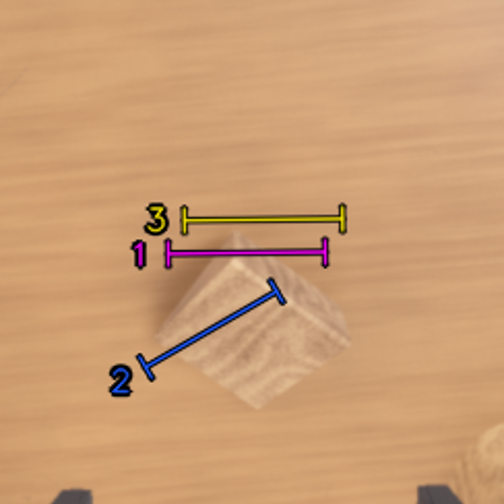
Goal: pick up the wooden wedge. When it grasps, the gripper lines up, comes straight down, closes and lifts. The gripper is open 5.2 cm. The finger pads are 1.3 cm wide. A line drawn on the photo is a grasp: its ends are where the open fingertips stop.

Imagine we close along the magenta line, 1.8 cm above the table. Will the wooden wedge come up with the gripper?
No
